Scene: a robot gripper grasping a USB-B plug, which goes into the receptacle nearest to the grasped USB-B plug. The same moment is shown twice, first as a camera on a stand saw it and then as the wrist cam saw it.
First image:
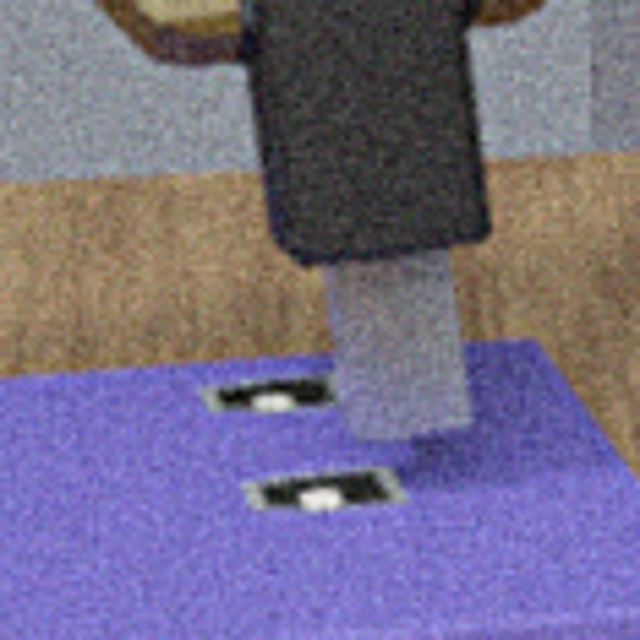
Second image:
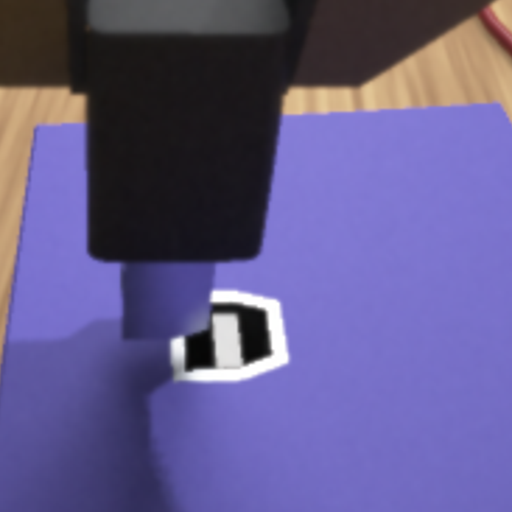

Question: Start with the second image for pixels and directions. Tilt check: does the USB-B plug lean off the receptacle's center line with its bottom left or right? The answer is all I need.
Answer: left
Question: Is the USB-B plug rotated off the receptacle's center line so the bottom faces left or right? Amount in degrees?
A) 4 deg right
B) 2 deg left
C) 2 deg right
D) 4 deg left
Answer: D
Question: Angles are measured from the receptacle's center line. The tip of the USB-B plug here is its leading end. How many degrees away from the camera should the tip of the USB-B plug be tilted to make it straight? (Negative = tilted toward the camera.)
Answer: -3°
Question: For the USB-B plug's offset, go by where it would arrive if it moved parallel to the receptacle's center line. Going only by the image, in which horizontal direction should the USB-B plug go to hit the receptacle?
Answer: Rightward
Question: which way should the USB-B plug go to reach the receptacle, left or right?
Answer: right
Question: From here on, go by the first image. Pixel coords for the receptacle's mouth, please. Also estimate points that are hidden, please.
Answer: (323, 491)
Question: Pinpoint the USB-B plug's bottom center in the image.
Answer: (406, 427)
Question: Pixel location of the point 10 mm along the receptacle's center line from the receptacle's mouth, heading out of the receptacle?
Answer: (312, 338)
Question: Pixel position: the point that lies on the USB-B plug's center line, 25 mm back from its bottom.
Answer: (353, 37)
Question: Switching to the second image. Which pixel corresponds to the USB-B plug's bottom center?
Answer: (163, 306)
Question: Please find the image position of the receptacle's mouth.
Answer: (227, 334)
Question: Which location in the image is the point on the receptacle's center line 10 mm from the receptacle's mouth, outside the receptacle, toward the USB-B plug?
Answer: (230, 252)
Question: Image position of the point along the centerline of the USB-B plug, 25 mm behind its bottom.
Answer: (179, 69)
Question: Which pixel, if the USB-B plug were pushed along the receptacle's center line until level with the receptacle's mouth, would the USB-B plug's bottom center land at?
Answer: (164, 335)
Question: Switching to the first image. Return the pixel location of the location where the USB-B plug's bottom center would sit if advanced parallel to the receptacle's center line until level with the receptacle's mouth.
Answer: (410, 484)
